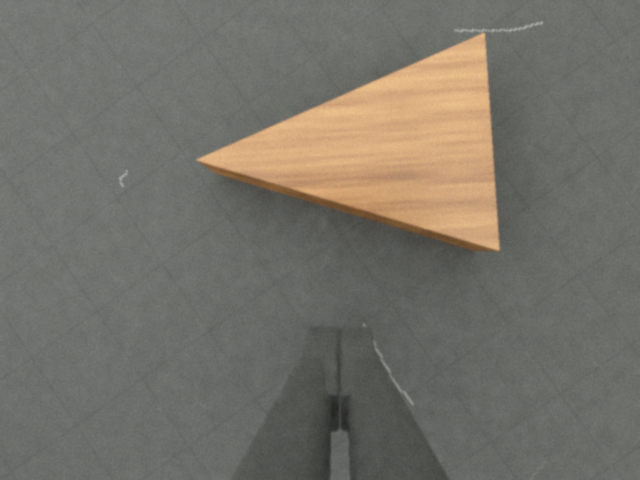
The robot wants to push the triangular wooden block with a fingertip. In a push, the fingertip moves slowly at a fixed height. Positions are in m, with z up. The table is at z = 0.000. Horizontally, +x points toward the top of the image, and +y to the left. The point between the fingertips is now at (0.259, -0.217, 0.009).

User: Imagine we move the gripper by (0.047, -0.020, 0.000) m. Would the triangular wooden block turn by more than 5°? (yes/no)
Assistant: yes
